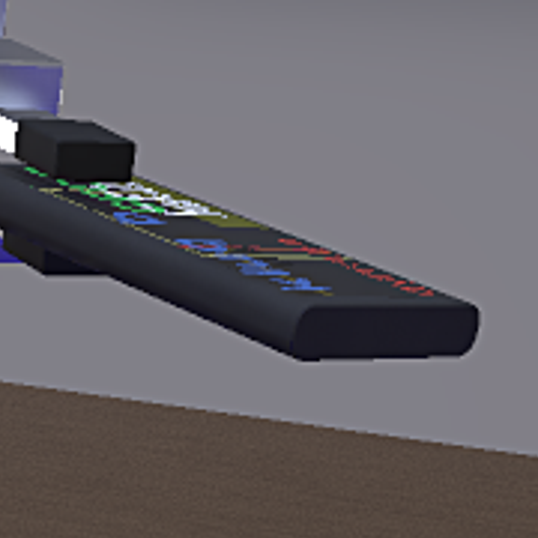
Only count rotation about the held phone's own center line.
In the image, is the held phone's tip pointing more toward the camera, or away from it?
Toward
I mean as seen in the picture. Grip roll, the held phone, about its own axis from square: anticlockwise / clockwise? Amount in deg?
4 degrees clockwise
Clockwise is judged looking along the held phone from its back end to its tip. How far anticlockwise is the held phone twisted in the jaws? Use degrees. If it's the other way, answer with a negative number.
+4
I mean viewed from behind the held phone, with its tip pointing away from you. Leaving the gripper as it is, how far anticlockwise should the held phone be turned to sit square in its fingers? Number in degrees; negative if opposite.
-4
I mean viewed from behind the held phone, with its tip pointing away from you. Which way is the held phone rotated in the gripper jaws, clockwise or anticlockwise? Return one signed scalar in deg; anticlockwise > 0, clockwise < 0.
+4
